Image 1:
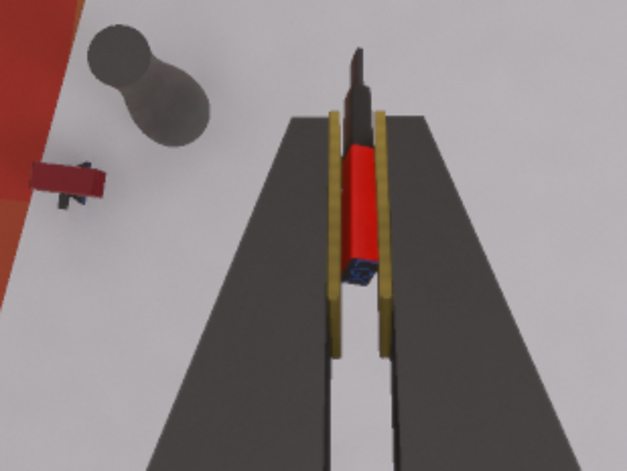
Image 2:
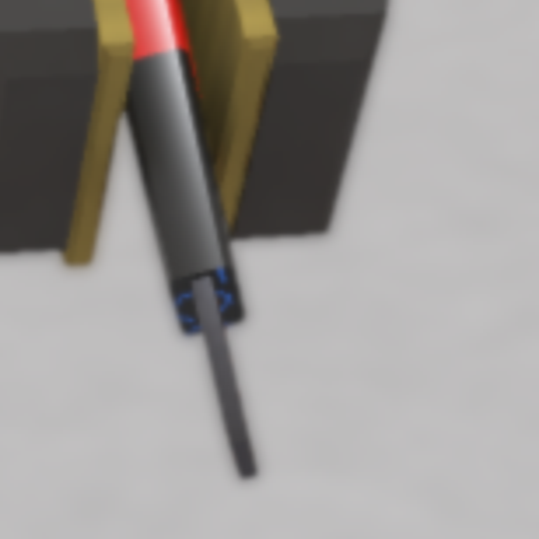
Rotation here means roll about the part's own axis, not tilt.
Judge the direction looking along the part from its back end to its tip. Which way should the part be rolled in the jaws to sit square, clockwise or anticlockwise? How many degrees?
Anticlockwise, 18 deg
